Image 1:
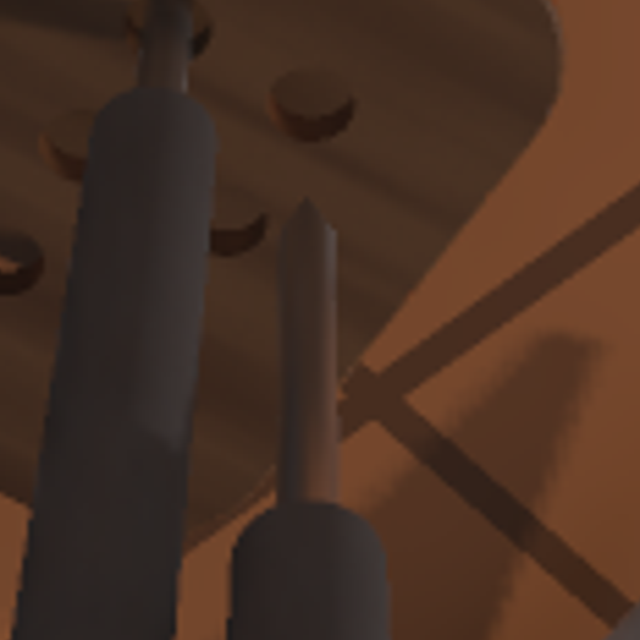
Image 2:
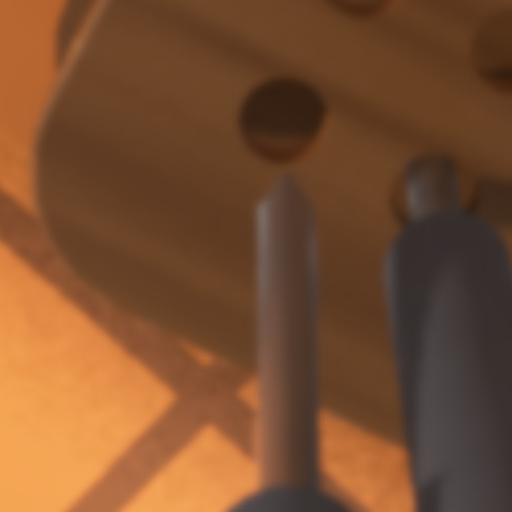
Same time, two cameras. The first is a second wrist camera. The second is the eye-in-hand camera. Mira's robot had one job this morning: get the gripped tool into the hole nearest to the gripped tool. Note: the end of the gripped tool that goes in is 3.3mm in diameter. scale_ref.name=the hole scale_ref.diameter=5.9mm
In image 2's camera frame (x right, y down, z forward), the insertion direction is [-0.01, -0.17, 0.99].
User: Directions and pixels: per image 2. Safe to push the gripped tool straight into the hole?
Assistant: No. Swing the gripped tool's back end 8° toward the viewer, pivoting on its tip. Then push it straight in.
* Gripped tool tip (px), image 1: (306, 201)
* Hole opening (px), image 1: (311, 104)
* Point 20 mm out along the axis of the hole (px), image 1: (305, 282)
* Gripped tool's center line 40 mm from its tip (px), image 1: (308, 562)
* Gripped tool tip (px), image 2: (287, 175)
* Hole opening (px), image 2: (283, 120)
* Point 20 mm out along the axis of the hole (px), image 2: (288, 227)
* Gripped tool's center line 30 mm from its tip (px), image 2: (288, 438)
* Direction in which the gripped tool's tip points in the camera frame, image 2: [0.00, -0.30, 0.95]
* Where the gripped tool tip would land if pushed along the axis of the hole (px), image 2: (284, 118)
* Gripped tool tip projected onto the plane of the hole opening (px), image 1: (309, 106)
